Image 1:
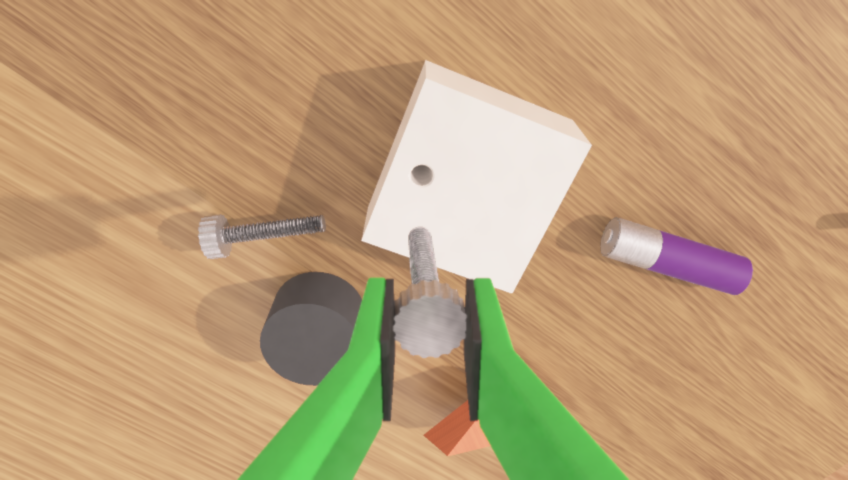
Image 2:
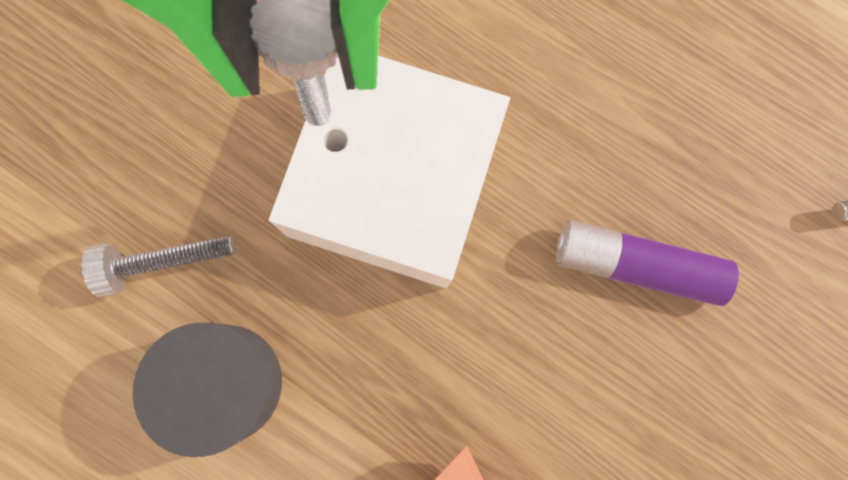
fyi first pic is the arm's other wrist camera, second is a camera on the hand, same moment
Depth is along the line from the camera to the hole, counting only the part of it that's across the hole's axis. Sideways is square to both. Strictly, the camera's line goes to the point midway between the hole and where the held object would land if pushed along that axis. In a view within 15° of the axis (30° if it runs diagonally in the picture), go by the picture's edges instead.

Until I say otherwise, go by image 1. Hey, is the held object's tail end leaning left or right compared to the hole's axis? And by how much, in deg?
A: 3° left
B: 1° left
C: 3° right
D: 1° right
C

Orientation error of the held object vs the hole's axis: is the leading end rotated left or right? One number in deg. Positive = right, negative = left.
-3

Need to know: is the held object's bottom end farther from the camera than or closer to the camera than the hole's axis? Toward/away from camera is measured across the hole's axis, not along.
Farther

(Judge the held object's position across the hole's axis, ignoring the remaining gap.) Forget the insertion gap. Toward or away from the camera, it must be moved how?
Toward the camera
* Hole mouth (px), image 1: x=421, y=175
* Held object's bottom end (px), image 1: x=419, y=236
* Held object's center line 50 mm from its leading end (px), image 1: x=429, y=322
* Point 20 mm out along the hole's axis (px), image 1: x=421, y=195
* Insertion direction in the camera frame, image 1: [0.00, -0.45, 0.90]
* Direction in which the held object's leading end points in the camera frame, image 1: [-0.06, -0.44, 0.89]
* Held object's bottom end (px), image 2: x=317, y=114
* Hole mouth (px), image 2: x=335, y=139
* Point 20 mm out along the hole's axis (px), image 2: x=327, y=120
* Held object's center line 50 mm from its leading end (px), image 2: x=297, y=28
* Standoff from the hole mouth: 41 mm
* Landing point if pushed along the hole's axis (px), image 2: x=334, y=155
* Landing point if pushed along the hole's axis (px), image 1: x=420, y=189
